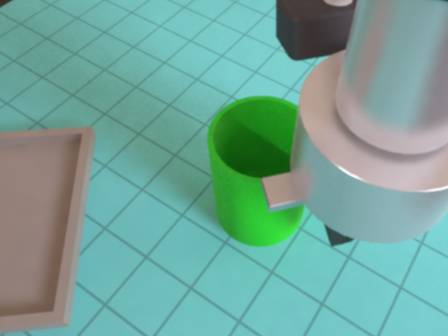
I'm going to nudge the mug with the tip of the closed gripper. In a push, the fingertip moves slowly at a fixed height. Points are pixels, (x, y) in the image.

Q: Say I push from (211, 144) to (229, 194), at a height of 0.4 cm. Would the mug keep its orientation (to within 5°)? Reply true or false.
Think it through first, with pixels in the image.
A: In the image, it goes mostly down.
The center of mass is at (268, 174). Projected to the push's height, it's at (266, 198).
The push's line passes left of the center of mass.
Pushing down, left of the center of mass, turns it counterclockwise.
Answer: false
